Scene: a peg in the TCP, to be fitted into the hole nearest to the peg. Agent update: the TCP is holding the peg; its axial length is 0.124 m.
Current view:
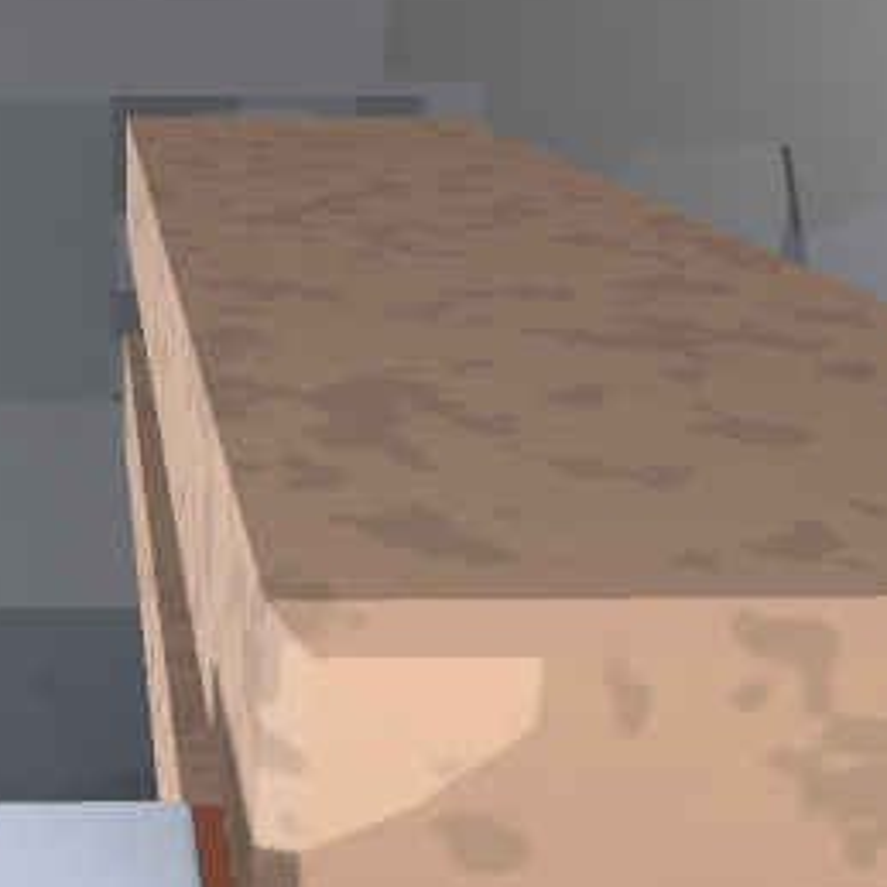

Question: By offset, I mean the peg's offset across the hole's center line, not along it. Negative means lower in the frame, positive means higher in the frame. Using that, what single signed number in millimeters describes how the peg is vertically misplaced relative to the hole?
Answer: +1.0 mm
